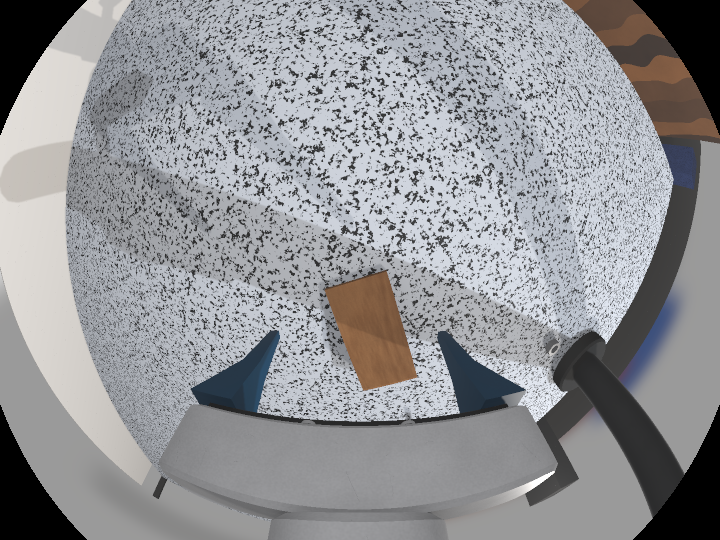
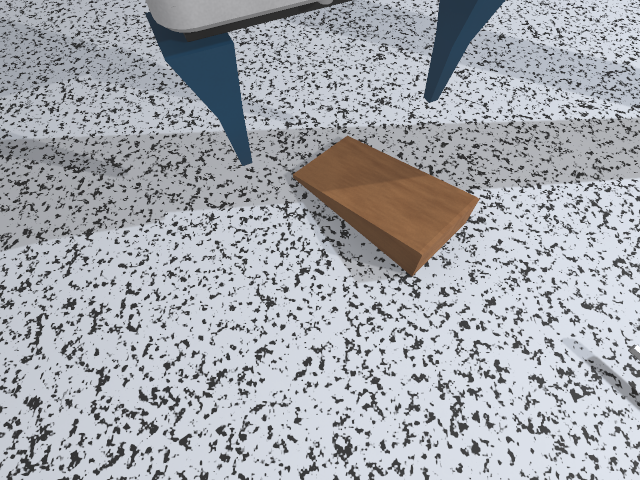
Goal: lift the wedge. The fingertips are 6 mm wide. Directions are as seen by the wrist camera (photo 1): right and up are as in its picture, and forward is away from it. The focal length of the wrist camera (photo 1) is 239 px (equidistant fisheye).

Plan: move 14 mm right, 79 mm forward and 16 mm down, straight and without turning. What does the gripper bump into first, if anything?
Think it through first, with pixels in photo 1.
Path of the gripper's tip: [358, 336] to [374, 329]
Height above the table: 39 mm to -29 mm
After 47 mm, a finger hits the table at [434, 328].
Answer: The table
